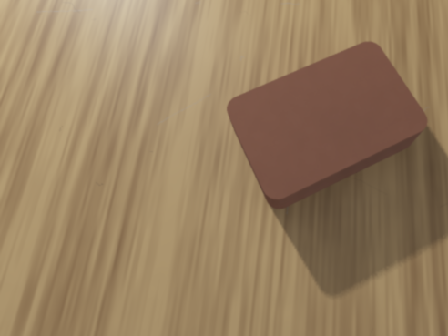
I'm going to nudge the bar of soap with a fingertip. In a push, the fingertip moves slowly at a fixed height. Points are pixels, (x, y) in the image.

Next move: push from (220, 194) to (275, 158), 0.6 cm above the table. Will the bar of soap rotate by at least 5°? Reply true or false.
false
